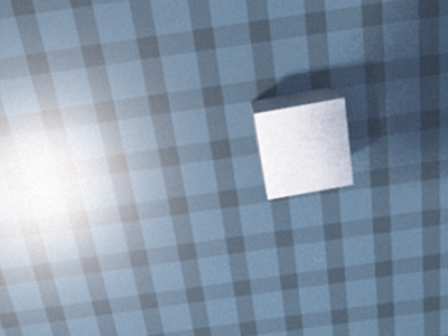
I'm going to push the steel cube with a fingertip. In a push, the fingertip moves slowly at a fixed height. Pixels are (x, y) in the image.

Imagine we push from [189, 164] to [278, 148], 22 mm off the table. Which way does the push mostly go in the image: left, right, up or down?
right

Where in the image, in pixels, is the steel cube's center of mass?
[299, 141]

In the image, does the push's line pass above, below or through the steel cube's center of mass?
Through it

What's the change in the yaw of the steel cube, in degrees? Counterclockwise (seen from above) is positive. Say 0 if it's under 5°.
0
